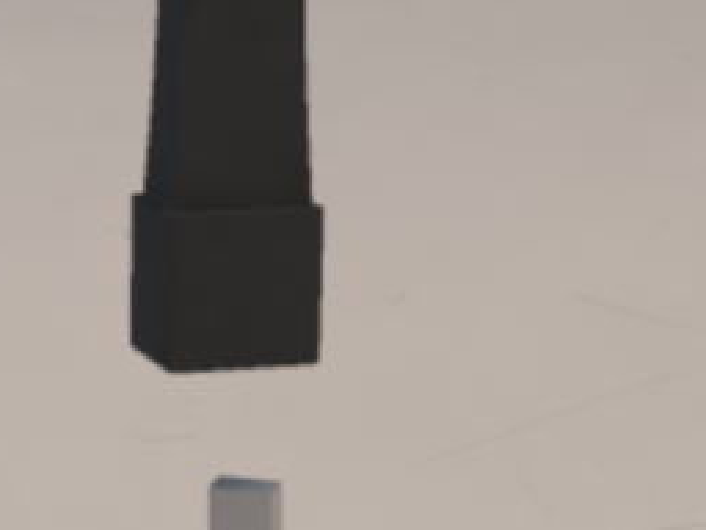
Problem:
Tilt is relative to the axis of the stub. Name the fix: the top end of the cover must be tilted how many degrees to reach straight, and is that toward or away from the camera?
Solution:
6.1 degrees toward the camera

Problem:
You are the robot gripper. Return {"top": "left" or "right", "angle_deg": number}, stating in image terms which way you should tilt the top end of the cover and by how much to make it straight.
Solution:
{"top": "left", "angle_deg": 1.8}

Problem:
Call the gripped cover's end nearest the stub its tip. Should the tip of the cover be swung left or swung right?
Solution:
It should be swung right.

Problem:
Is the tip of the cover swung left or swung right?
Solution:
It's swung left.

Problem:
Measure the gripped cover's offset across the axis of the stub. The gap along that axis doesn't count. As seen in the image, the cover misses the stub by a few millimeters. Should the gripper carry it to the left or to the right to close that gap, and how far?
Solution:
To the right, 2 mm

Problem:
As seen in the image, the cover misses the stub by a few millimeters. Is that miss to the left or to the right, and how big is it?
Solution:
To the left, 2 mm
